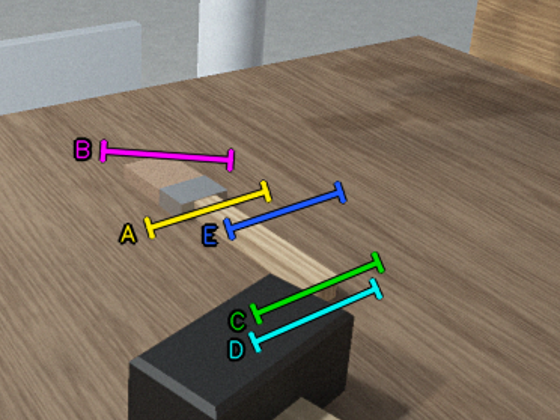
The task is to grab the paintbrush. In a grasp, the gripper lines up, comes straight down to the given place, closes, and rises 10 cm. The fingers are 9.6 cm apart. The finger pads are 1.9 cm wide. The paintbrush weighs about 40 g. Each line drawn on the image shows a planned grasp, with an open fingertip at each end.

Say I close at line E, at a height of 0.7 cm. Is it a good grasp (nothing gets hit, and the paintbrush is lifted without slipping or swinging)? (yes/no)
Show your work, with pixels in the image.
Open fingertips: (229, 229) and (340, 192)
Way in: a finger hits the paintbrush at (217, 218).
Answer: no
